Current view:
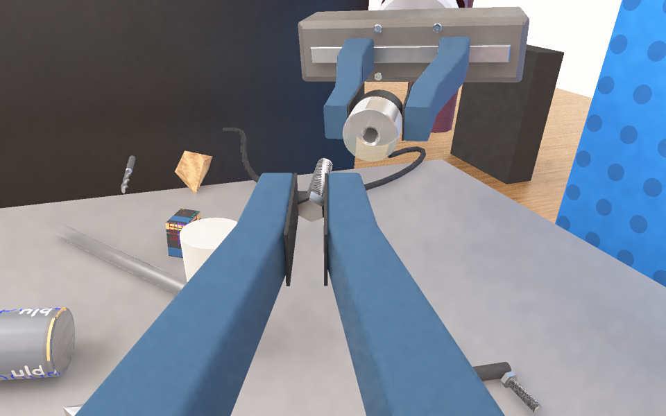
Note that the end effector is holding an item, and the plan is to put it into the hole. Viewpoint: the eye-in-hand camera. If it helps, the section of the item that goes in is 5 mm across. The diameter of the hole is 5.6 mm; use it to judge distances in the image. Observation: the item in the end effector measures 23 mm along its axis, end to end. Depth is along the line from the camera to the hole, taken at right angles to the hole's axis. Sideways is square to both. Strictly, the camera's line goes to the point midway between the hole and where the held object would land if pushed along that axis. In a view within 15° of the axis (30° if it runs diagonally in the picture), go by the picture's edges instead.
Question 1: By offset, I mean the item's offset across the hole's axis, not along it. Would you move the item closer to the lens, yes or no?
Yes
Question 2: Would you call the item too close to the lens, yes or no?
No
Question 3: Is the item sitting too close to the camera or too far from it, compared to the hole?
Too far
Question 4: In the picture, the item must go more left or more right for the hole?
More right
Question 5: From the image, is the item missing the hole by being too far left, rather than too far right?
Yes
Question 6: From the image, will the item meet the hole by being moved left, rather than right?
No
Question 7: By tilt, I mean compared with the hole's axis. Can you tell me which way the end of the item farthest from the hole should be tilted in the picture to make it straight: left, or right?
Left
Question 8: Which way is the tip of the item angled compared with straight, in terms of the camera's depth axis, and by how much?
Toward the camera, 9°
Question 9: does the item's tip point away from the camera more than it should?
no
